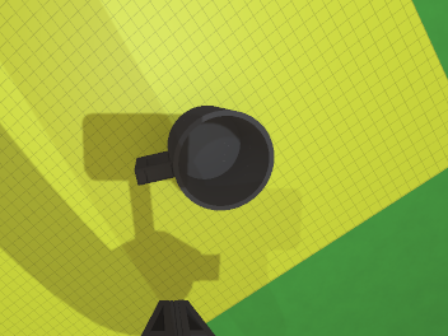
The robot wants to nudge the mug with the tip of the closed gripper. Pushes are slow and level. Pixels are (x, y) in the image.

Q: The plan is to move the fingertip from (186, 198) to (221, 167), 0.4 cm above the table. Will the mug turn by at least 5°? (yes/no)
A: yes
